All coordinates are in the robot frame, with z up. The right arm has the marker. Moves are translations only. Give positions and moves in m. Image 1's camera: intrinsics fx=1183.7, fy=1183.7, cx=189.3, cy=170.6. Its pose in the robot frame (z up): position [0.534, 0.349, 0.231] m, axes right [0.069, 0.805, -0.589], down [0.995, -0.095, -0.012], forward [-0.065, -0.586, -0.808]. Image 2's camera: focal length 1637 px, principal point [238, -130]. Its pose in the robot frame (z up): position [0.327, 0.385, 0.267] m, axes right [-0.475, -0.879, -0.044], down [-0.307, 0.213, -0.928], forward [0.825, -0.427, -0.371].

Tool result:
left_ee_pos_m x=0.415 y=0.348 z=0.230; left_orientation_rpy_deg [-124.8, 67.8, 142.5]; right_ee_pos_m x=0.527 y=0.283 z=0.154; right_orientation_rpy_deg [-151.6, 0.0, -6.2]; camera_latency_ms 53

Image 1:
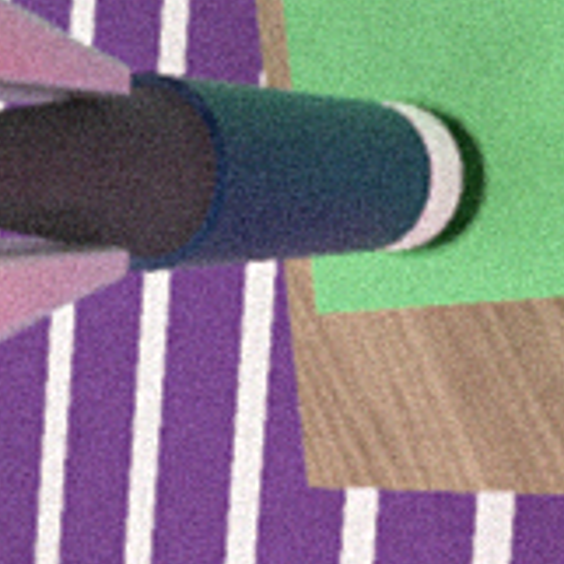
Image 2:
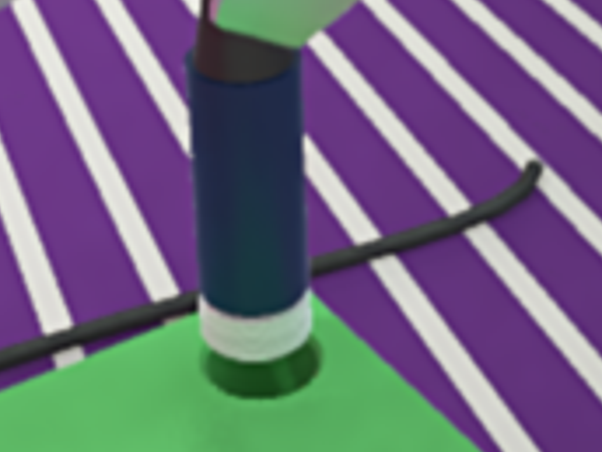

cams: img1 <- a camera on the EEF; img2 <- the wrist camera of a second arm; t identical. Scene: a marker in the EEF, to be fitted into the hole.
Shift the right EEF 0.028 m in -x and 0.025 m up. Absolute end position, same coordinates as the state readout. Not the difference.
x=0.499 y=0.283 z=0.179
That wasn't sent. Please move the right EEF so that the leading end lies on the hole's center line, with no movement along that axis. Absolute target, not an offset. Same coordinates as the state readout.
x=0.527 y=0.282 z=0.154
